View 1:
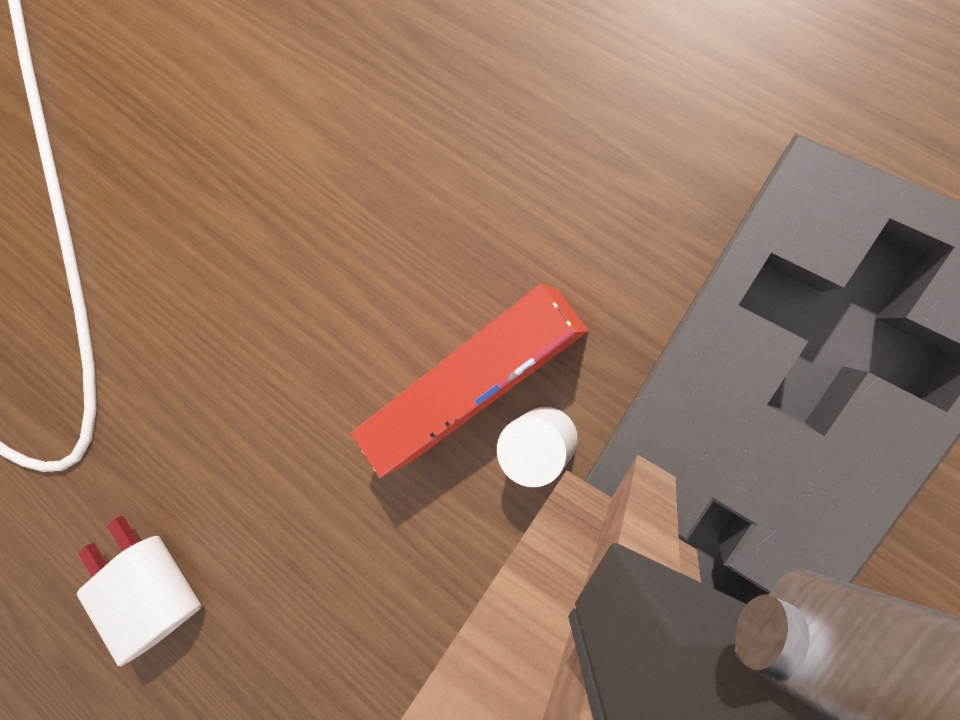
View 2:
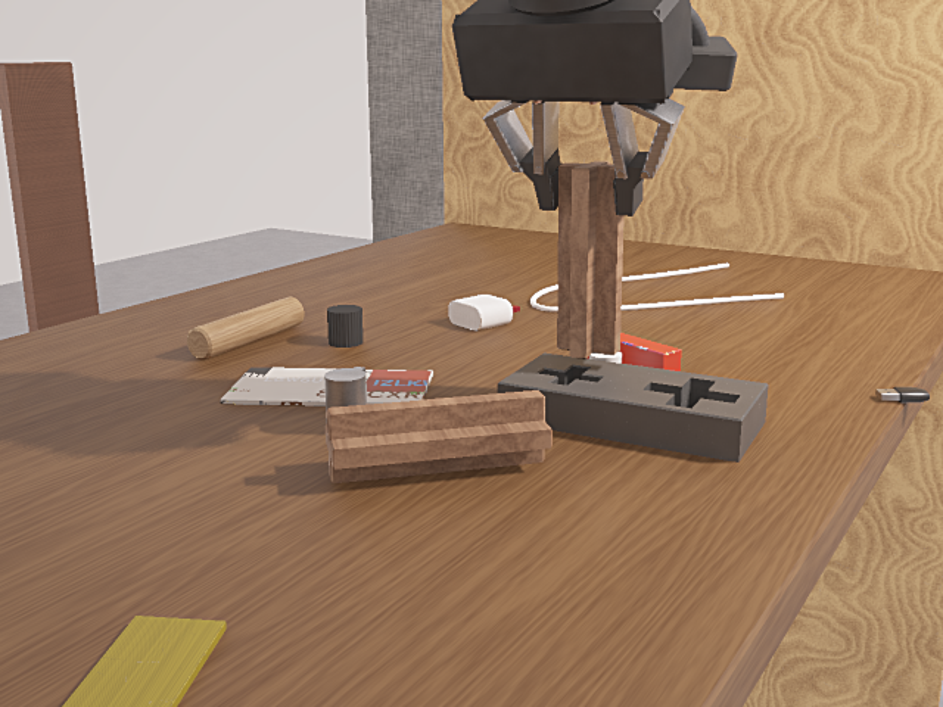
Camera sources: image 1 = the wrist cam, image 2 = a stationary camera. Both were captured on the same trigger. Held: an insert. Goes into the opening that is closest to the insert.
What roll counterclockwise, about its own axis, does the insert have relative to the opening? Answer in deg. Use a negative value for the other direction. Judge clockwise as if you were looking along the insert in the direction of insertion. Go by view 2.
0.7
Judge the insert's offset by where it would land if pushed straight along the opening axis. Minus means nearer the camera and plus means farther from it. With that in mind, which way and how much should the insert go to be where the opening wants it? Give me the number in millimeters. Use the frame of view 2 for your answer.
-22 mm
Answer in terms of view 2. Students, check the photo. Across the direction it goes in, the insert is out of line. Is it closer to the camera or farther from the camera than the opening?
Farther
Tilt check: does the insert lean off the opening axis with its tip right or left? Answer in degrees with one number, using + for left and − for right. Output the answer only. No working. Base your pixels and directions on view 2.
-0.5
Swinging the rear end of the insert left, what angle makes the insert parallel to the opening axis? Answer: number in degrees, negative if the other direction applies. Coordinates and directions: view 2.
-0.5
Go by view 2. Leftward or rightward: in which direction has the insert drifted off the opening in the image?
Rightward
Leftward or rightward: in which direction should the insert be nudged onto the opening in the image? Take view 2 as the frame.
Leftward
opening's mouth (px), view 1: [694, 570]
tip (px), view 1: [620, 523]
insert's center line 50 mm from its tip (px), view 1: [601, 605]
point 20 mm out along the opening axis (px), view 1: [697, 601]
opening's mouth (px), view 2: [569, 374]
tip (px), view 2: [588, 350]
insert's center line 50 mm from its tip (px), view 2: [589, 275]
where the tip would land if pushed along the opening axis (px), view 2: [588, 364]
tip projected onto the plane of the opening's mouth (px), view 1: [622, 513]
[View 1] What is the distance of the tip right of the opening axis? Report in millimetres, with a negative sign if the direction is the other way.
-21
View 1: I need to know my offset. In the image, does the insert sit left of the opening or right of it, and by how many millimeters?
Left of it, 21 mm
